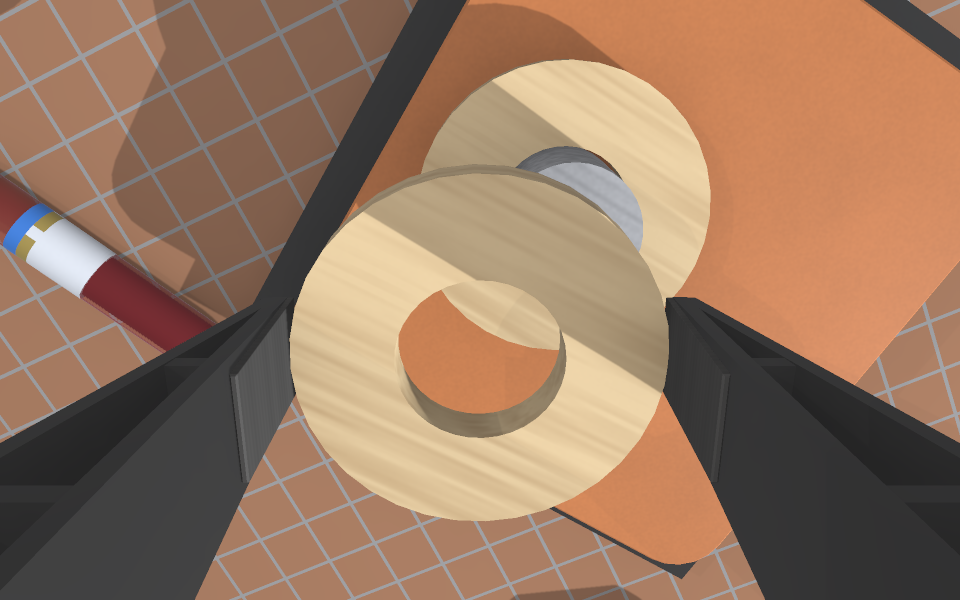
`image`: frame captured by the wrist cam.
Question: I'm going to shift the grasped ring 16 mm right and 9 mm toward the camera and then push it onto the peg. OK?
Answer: Yes. It's already straight, so go ahead.
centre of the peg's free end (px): [572, 233]
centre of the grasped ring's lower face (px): [479, 341]
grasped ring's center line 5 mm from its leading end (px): [480, 356]
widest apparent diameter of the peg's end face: 143 px
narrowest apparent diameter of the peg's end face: 135 px
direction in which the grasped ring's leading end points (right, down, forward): [-0.02, -0.34, 0.94]
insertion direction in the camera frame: [0.00, -0.32, 0.95]
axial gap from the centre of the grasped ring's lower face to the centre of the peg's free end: 13 mm
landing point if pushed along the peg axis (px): [479, 309]
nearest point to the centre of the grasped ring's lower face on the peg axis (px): [584, 257]
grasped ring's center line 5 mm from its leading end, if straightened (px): [479, 355]
